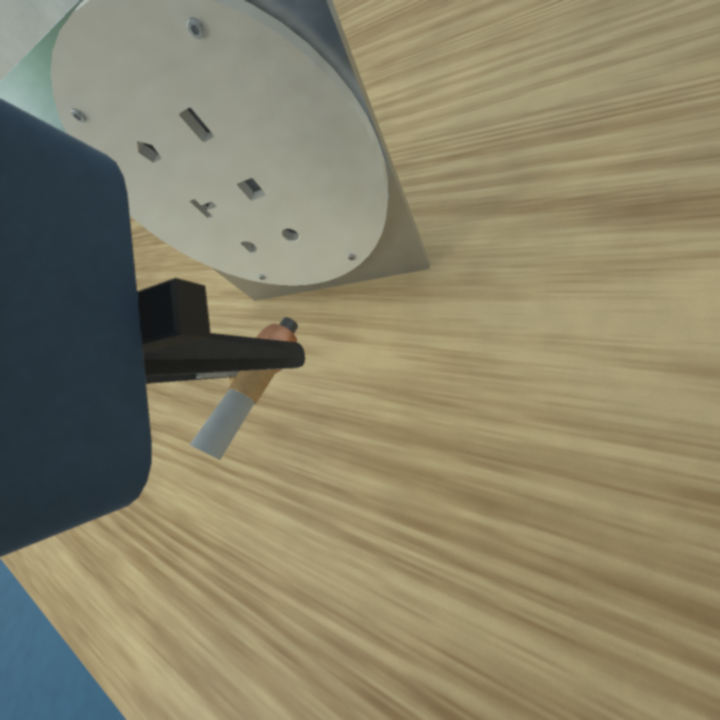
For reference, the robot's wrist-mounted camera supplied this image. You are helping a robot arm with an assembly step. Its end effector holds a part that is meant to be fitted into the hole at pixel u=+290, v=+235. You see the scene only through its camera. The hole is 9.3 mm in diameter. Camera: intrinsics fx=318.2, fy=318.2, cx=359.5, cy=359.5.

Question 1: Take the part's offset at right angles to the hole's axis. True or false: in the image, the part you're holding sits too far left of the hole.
False

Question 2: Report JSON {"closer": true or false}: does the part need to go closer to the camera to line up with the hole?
{"closer": false}

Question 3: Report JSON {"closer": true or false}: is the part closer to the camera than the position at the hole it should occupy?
{"closer": true}

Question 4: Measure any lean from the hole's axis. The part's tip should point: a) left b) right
a

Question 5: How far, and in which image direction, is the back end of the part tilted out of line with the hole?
19° to the left

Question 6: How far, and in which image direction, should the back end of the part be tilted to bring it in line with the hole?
19° to the right
